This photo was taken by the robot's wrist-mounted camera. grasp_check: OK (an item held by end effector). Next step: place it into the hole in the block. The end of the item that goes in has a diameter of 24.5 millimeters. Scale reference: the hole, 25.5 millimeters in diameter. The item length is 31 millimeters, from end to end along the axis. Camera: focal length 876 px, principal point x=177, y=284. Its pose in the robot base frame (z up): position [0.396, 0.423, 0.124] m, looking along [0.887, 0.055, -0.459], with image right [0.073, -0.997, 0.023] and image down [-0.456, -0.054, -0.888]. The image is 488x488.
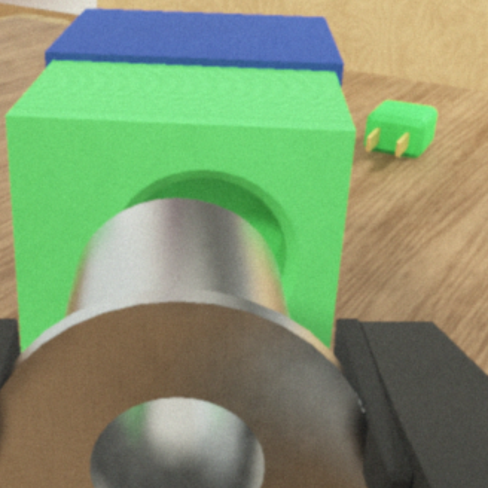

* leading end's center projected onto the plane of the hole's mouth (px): x=192, y=196
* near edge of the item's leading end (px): x=188, y=198
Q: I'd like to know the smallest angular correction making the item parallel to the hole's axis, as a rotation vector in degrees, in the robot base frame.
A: [0, 1, -4]
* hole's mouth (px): x=203, y=260
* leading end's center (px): x=177, y=295
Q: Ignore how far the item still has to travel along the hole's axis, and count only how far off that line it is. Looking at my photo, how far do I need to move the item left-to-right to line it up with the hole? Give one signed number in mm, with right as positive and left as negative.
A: +2.9 mm
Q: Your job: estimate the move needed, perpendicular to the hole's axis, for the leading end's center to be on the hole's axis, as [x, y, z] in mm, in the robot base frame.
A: [0.0, -2.0, -10.4]
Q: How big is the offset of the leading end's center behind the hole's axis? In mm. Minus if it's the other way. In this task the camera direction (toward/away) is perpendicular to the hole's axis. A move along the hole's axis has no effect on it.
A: -10.2
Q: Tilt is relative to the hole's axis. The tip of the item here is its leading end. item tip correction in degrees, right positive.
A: 4
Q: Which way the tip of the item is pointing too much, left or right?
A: It points too much to the left.
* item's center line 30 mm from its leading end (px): x=177, y=462
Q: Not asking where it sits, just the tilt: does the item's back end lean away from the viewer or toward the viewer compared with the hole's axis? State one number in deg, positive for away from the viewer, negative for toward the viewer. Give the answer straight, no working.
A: 0
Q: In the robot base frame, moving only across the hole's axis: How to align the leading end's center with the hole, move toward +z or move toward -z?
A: -z
